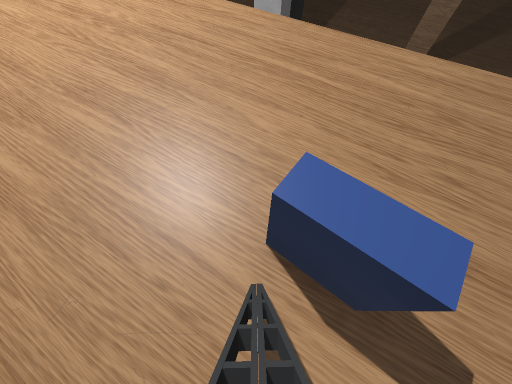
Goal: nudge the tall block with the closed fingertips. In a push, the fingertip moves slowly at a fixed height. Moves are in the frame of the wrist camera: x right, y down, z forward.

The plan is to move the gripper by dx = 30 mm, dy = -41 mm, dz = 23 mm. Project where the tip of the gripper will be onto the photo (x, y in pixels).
(298, 218)

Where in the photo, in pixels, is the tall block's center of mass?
(334, 243)

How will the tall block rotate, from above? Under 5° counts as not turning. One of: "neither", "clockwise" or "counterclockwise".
clockwise
